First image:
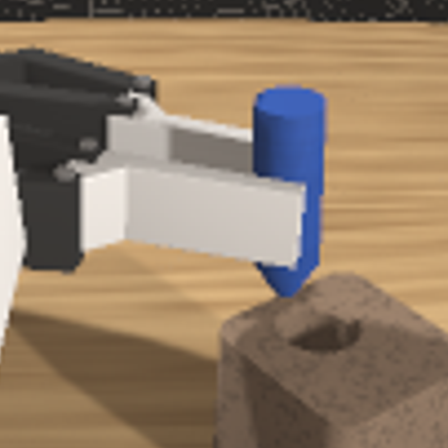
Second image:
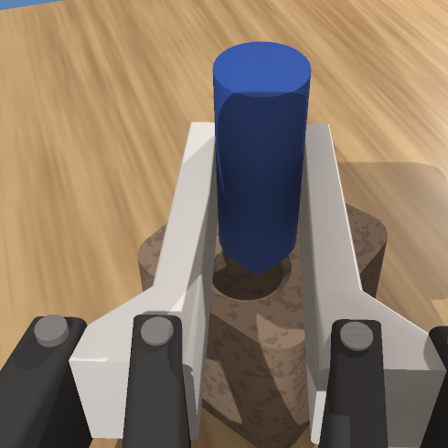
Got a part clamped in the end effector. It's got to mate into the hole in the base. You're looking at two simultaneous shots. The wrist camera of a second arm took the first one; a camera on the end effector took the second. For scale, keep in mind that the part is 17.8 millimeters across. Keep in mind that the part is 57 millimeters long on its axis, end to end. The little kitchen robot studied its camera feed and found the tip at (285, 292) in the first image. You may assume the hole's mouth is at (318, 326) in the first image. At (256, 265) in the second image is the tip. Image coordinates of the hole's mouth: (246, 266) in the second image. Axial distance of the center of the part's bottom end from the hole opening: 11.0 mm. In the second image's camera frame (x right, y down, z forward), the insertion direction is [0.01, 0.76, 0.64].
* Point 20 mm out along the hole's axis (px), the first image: (325, 266)
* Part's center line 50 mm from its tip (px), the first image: (289, 125)
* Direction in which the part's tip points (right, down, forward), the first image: [0.00, 0.87, 0.50]
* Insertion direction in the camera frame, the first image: [-0.05, 0.86, 0.51]
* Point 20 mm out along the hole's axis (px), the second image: (246, 210)
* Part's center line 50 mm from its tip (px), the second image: (261, 96)
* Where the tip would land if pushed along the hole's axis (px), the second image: (256, 295)
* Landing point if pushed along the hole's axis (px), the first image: (281, 325)

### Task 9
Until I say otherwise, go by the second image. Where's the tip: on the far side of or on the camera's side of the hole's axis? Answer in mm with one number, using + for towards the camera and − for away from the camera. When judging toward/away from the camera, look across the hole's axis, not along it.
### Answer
9.7

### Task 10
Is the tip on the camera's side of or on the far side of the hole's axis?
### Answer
Camera's side

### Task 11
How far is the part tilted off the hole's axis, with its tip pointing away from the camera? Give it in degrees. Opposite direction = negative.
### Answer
3

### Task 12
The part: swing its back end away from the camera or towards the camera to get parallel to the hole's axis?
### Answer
Away

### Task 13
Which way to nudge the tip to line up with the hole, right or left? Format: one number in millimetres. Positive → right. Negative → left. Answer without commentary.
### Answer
-2.6

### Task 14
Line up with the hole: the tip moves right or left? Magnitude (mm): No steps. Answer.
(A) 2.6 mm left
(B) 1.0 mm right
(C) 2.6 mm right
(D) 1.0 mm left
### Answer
A

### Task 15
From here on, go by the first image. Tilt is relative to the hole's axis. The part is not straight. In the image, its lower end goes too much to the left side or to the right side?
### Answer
right

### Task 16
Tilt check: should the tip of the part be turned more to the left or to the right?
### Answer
left
